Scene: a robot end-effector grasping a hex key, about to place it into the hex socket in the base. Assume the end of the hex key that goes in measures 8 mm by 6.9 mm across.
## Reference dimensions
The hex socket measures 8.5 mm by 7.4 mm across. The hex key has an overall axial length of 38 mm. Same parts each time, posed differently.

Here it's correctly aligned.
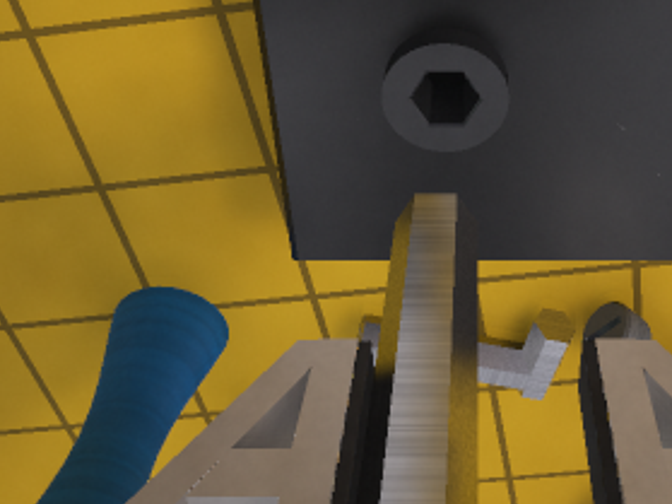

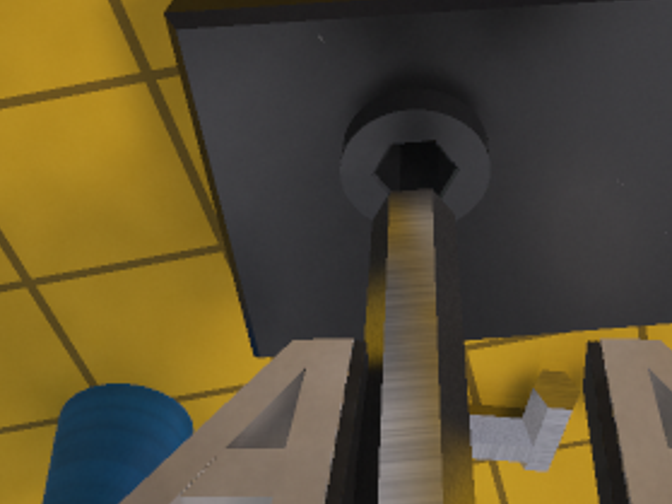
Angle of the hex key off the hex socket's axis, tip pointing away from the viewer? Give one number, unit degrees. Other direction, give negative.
-2

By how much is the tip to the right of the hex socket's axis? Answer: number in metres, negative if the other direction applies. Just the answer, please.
-0.0001
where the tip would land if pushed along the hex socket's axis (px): (414, 172)

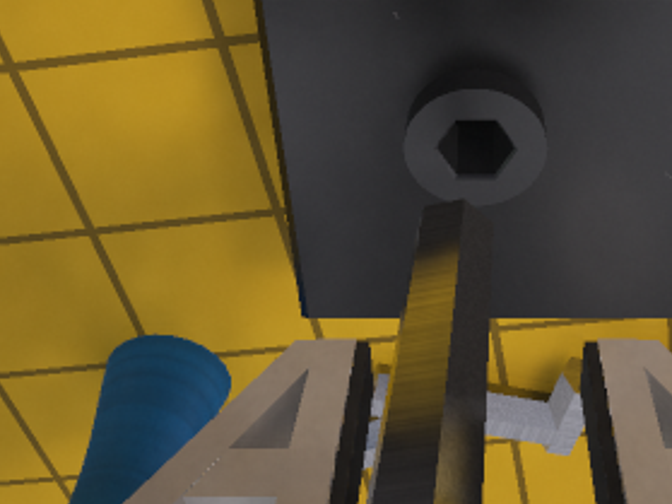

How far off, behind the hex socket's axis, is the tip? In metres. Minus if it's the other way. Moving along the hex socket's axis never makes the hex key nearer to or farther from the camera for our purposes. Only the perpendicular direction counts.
0.0017

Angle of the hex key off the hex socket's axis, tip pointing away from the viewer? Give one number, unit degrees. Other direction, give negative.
4

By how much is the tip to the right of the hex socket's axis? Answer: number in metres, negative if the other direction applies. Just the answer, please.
-0.0020
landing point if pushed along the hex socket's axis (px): (457, 162)

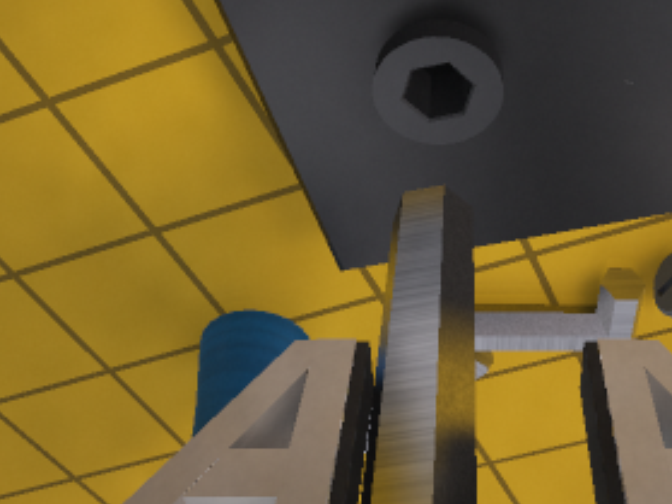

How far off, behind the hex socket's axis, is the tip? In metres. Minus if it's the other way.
0.0001

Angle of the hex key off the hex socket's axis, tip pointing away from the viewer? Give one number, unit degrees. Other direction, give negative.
0

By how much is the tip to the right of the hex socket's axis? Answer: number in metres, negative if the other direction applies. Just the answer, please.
0.0001
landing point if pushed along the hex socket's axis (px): (438, 93)

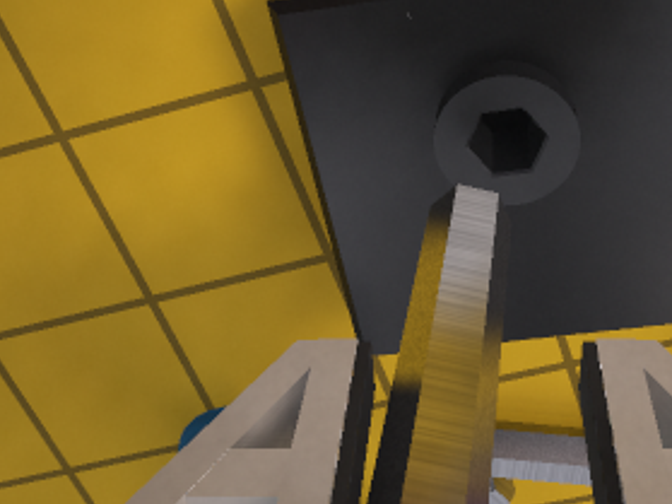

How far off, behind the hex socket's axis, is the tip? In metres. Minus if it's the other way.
0.0024

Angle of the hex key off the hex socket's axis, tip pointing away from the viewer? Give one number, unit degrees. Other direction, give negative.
-10

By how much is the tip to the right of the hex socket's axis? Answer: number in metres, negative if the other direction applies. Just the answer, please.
-0.0036
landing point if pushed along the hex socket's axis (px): (473, 161)

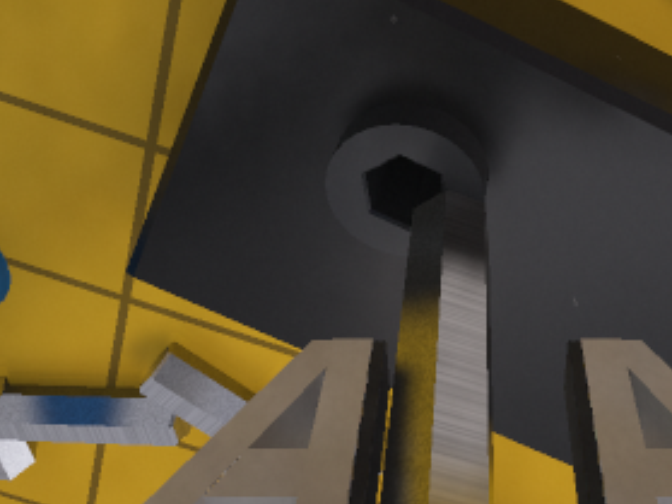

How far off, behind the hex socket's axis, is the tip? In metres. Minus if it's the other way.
0.0011

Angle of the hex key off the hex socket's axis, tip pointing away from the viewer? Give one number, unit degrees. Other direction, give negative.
-1

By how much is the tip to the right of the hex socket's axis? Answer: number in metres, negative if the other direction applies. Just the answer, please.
0.0051
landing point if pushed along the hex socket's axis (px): (452, 215)

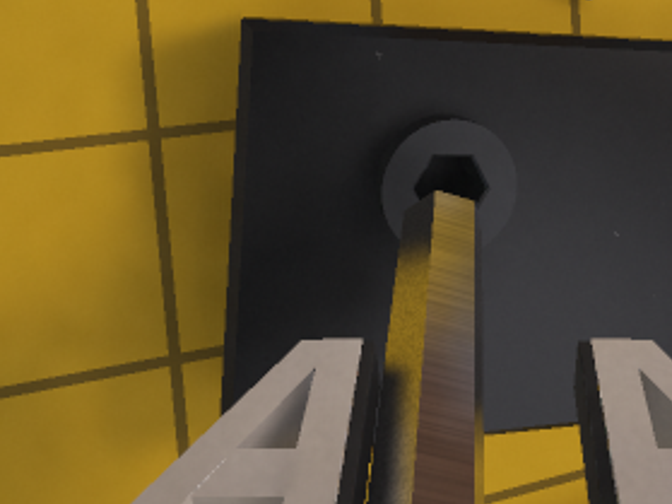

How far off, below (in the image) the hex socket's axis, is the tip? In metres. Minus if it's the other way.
0.0001

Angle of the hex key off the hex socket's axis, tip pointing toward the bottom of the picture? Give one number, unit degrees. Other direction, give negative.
-25

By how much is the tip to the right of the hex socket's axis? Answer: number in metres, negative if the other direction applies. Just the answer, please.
-0.0035
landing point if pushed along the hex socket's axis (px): (420, 192)

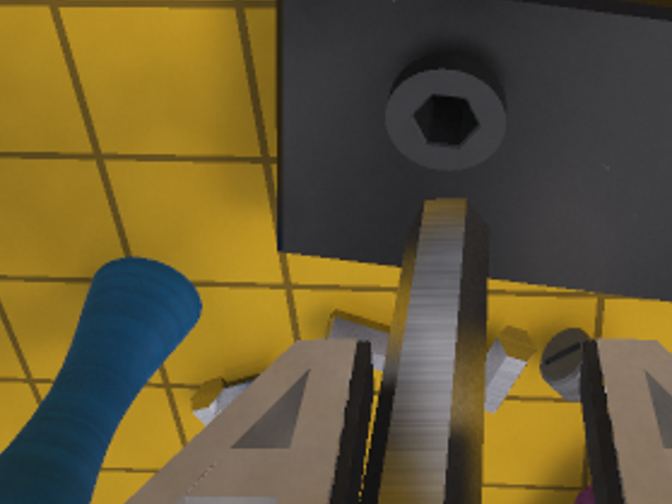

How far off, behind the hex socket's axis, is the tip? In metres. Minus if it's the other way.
-0.0046

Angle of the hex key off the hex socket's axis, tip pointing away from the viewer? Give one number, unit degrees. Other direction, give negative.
2

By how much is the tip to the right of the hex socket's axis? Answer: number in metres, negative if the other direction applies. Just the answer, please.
0.0020
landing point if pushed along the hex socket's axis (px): (464, 93)
